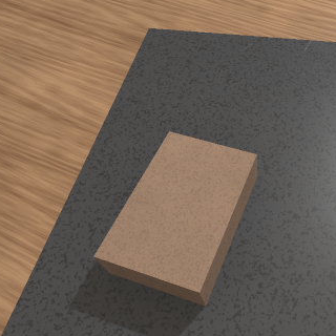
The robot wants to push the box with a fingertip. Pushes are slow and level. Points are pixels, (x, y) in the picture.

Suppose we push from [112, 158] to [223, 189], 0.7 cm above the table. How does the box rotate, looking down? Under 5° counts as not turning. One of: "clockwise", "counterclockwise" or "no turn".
clockwise
